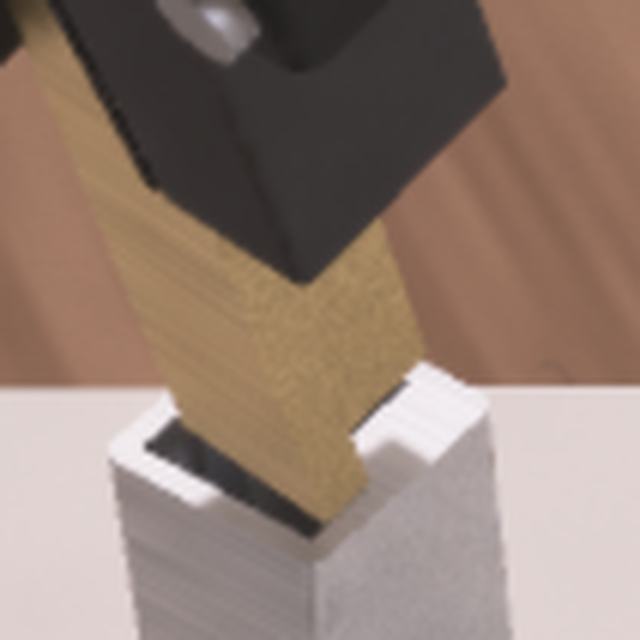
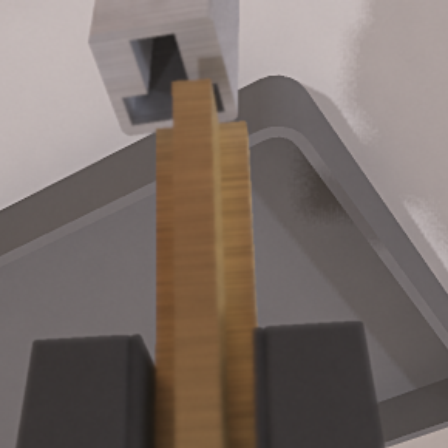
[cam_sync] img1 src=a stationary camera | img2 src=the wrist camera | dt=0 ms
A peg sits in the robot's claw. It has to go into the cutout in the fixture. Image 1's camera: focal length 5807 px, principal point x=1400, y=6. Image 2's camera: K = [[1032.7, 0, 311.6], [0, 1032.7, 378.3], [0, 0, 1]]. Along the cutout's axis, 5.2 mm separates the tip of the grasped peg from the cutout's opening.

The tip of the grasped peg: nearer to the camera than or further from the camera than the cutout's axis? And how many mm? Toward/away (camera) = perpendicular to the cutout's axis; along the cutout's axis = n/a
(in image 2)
0.3 mm further

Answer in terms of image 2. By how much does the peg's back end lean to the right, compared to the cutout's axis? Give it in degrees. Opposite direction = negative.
+4

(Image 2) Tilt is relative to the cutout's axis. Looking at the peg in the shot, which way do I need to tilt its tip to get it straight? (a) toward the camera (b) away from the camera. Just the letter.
b

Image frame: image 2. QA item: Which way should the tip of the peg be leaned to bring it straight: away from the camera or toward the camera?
The tip should be leaned 11° away from the camera.

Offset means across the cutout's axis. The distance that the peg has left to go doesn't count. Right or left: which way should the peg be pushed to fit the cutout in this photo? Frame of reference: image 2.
It should be pushed to the left.

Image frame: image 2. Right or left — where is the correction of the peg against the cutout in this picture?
Left

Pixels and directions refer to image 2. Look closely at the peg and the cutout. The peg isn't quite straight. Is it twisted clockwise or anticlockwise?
clockwise
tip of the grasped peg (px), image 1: x=326, y=404
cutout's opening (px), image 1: x=299, y=426
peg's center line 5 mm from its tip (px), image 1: x=305, y=349
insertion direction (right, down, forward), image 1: [-0.03, 0.75, 0.66]
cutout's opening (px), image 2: x=165, y=79
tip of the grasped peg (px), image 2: x=198, y=112
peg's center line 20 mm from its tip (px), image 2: x=201, y=255
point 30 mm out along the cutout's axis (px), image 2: x=149, y=259
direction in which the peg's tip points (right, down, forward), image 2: [-0.07, -0.89, 0.45]
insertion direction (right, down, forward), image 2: [-0.03, -0.79, 0.61]
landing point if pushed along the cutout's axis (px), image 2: x=199, y=85
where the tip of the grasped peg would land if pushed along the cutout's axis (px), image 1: x=335, y=473
